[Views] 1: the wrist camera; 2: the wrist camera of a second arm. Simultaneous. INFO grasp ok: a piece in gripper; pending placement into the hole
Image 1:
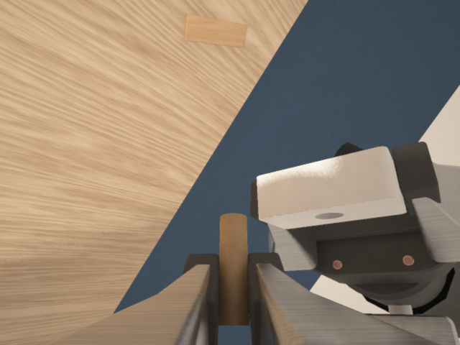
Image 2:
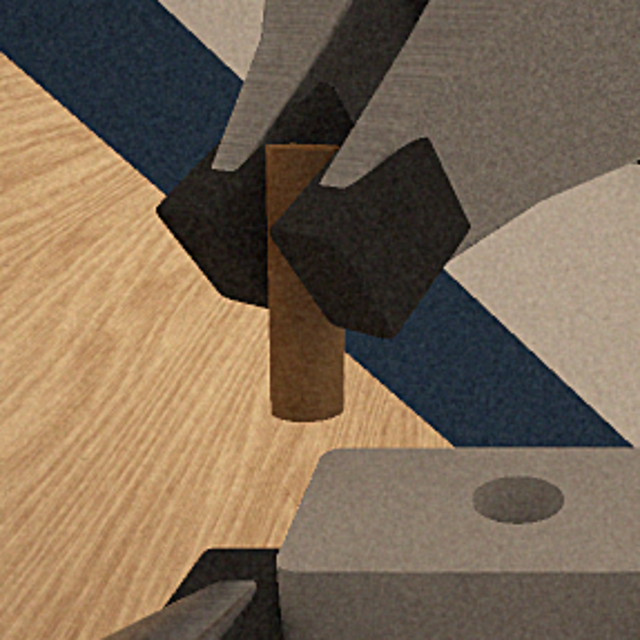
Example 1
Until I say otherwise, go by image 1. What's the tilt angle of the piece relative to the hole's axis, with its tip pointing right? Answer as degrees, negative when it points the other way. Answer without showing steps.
0
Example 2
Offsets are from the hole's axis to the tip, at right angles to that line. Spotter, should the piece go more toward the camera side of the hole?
No
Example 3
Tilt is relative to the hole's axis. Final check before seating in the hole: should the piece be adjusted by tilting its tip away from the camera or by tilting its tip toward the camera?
It should be adjusted by tilting its tip 6° toward the camera.
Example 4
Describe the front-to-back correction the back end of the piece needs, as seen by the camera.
Leaning away from the camera
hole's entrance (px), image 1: [329, 216]
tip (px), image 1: [233, 217]
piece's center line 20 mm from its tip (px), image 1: [233, 276]
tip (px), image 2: [307, 409]
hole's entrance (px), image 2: [517, 498]
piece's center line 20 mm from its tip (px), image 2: [306, 260]
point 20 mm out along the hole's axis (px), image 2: [517, 327]
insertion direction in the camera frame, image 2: [0.00, 0.95, 0.30]
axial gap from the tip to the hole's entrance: 0.6 mm
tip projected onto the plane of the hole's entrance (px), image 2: [308, 413]
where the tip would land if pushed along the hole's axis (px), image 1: [233, 215]
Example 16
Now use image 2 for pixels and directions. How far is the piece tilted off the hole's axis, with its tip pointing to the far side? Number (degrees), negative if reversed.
-5
